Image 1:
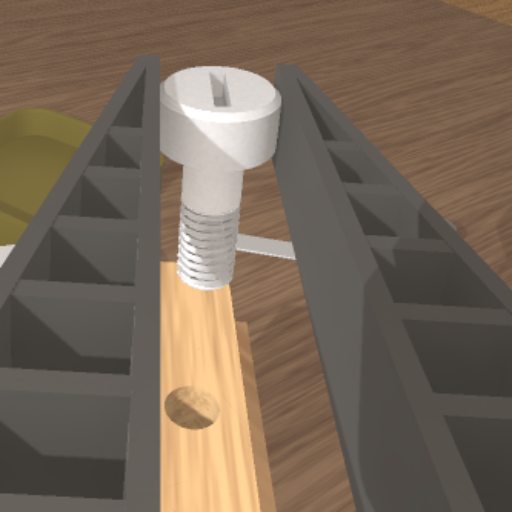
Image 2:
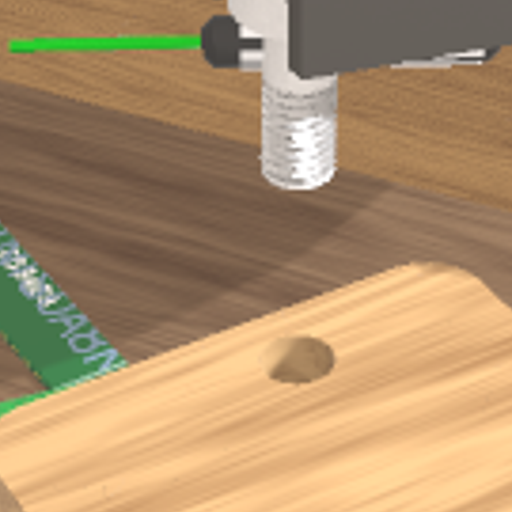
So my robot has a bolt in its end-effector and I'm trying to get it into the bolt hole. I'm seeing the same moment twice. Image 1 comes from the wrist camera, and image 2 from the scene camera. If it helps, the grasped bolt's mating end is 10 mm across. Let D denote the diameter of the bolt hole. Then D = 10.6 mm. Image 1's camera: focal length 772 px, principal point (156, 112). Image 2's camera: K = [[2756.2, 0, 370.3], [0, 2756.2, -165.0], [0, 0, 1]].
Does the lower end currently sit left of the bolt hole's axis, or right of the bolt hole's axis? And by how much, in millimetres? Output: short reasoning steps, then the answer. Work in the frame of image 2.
Lower end at (297, 169), bolt hole at (296, 359)
Gap along the axis ≈ 31.6 mm
Pushed straight in, it lands at (298, 361)
Its miss has a component of 1.9 px right
Scale that way ≈ 7.34 px/mm
Offset = 1.9 / 7.34 = 0.3 mm
=> 0.3 mm right
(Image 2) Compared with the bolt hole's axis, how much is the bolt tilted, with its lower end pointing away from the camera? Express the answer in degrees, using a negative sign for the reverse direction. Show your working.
If it were straight, the bolt would be seen about 55° from end-on
It's seen about 54° from end-on
Its tail end leans 55 - 54 = 1° toward the camera, so its lower end points away from the camera
=> 1
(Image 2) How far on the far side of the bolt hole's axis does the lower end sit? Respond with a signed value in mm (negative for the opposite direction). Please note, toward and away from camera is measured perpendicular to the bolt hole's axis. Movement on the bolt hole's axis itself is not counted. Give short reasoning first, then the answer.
Image 2: lower end at (297, 169), bolt hole at (296, 359)
Image 1: lower end at (205, 273), bolt hole at (191, 407)
Let g be the gap along the axis, d the offset away from image 2's camera, and s the offset to the right in image 2
s ≈ 0.3 mm
In image 2 it looks 24.4 mm out along the axis: 0.78 g + 0.62 d = 24.4
In image 1 it looks -0.6 mm across the axis (right is positive): 0.93 d - 0.38 s = -0.6
Solving: g = 31.7 mm, d = -0.5 mm
=> -0.5
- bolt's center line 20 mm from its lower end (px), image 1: (212, 174)
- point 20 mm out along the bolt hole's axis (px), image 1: (202, 325)
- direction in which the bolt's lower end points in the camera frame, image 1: [-0.03, 0.89, 0.45]
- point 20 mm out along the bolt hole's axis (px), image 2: (296, 239)
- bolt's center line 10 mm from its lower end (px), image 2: (299, 106)
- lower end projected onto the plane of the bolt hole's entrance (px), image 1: (188, 406)
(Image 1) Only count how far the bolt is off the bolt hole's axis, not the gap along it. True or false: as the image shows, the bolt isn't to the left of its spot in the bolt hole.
False
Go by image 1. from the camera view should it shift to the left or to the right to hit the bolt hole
to the right
